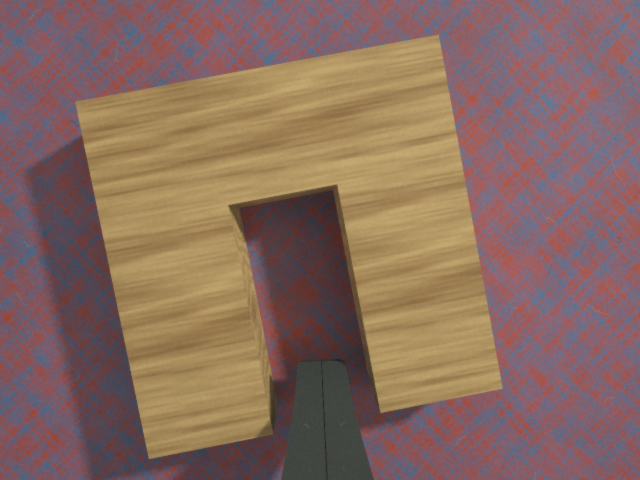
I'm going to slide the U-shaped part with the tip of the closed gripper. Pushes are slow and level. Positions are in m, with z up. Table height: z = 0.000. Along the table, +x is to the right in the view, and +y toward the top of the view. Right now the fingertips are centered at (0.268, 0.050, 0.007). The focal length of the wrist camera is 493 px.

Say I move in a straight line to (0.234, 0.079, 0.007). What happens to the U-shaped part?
It slides, and turns clockwise by about 30° (seen from above).

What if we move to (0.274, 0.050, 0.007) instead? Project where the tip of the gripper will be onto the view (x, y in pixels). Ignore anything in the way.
(342, 372)

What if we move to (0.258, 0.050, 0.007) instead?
(281, 372)

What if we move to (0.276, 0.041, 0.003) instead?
(351, 401)
